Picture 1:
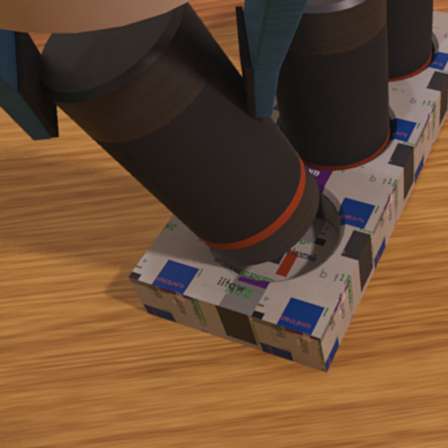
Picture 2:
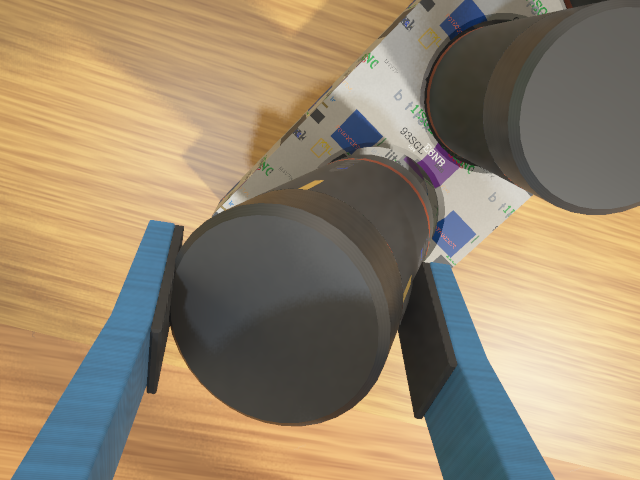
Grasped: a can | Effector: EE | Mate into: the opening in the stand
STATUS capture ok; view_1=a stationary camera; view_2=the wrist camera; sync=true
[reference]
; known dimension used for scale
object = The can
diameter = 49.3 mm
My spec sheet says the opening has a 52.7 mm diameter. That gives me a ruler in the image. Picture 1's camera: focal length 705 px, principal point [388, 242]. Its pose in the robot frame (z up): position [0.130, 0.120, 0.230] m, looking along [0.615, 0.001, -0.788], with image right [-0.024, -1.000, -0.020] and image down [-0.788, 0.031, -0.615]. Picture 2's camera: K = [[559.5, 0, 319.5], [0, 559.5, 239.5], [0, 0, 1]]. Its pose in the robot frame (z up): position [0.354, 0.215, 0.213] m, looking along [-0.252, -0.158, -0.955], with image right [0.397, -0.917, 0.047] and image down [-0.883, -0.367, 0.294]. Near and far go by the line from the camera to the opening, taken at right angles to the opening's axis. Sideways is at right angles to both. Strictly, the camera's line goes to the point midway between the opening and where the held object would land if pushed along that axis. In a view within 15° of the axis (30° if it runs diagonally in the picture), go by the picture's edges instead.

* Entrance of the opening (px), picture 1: [276, 225]
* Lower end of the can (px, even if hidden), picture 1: [265, 214]
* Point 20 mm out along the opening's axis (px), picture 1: [269, 193]
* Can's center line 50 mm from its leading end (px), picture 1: [196, 136]
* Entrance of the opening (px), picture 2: [371, 216]
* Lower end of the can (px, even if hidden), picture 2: [365, 221]
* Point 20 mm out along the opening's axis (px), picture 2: [379, 231]
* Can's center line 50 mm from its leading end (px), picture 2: [330, 258]
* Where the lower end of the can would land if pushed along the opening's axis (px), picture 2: [363, 215]
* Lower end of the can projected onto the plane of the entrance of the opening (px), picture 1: [268, 227]
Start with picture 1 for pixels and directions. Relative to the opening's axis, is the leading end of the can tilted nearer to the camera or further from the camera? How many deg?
Further, 1 degree
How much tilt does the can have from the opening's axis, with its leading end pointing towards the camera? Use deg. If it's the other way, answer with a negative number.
-1
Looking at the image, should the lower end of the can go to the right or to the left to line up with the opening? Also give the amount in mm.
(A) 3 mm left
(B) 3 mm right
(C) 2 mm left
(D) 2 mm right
B
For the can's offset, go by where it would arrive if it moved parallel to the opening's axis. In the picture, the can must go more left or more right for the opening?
More right
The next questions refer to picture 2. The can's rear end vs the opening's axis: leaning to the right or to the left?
Left
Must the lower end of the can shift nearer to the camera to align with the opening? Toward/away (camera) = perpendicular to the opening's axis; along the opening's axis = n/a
No
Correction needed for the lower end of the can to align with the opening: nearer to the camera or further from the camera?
Further
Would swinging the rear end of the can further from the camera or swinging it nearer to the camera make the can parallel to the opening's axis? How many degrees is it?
Further, 11 degrees
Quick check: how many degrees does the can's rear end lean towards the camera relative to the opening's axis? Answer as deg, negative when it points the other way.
11
